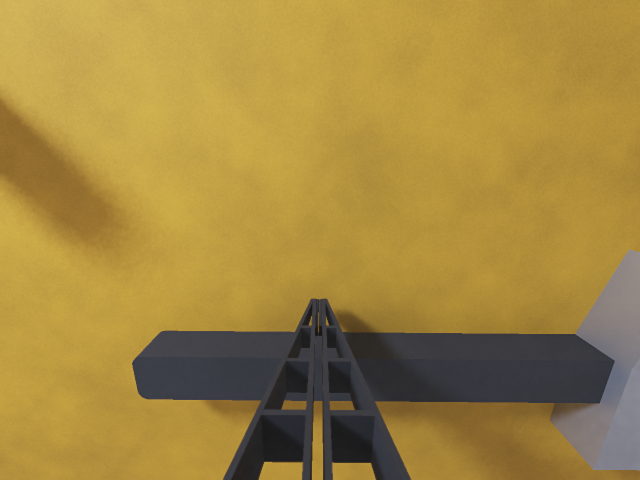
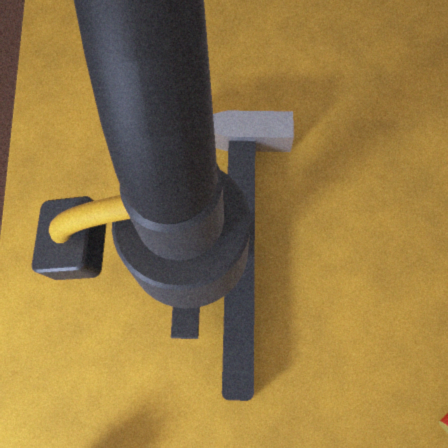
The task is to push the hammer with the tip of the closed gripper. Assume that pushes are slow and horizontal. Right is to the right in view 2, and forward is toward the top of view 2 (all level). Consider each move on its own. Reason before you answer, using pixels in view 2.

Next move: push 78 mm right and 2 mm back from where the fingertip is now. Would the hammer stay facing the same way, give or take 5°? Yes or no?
Center of mass: (245, 146)
Path: (199, 290) to (285, 292)
Looking along the push, its line passes 146 mm right of the center of mass.
Pushing on the right turns it counterclockwise.
Answer: No

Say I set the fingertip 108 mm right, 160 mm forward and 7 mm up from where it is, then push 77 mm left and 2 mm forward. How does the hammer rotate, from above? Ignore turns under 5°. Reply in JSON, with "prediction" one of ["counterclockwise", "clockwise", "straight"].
Center of mass: (245, 146)
Path: (309, 131) to (232, 130)
Looking along the push, its line passes 17 mm right of the center of mass.
Pushing on the right turns it counterclockwise.
Answer: {"prediction": "counterclockwise"}
